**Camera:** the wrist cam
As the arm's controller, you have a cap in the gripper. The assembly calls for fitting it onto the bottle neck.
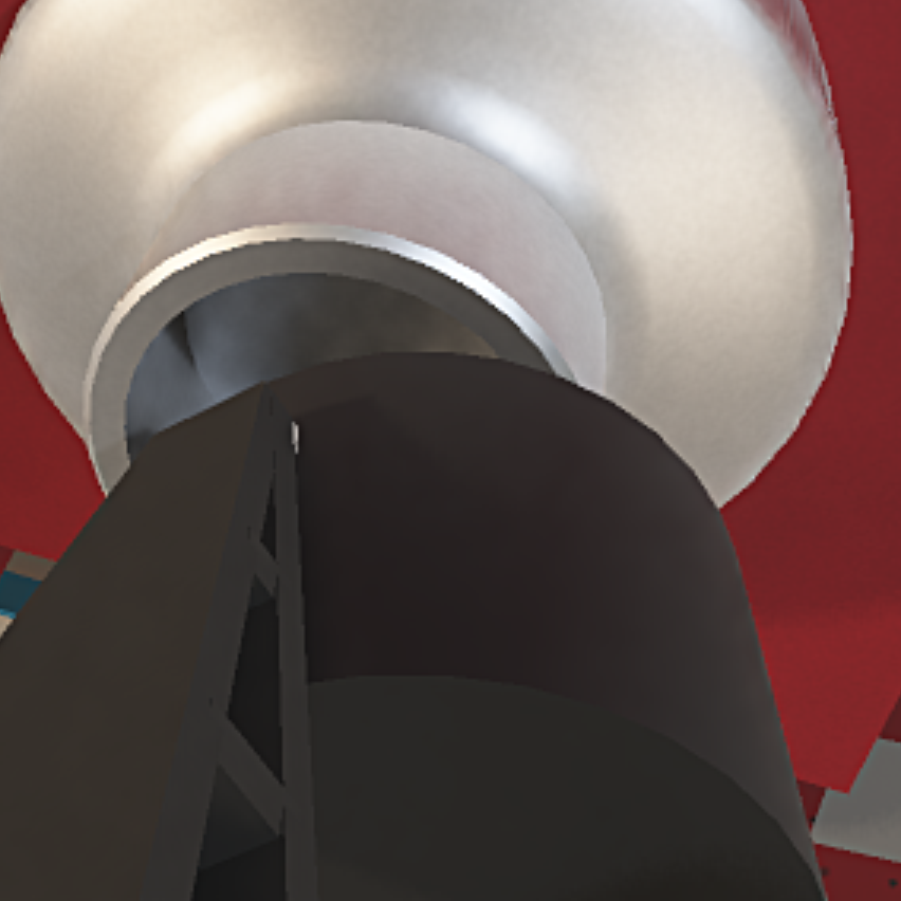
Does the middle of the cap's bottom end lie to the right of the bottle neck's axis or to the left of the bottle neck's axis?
Right
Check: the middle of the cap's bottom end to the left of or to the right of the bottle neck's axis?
Right
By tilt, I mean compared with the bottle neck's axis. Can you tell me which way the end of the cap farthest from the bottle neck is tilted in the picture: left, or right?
Right
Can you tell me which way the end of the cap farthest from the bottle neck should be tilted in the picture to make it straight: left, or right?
Left
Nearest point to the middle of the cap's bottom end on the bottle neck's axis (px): (303, 547)
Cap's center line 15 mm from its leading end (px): (421, 775)
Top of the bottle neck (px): (332, 458)
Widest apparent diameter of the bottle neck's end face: 504 px
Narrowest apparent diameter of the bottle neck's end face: 397 px
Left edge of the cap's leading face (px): (114, 560)
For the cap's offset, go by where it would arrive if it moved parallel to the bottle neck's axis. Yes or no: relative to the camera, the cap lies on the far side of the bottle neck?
Yes
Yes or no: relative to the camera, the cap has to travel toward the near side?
Yes
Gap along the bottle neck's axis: 10.7 mm
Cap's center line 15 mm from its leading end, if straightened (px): (391, 780)
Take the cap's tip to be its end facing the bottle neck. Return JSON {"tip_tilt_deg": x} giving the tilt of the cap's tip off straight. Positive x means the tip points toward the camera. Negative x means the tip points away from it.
{"tip_tilt_deg": -4}
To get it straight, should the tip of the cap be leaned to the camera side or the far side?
Lean it 4° to the camera side.
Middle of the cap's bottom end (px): (424, 620)
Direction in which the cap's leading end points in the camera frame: [0.04, -0.40, 0.91]
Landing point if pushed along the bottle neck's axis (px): (443, 526)
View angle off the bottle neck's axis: 39°
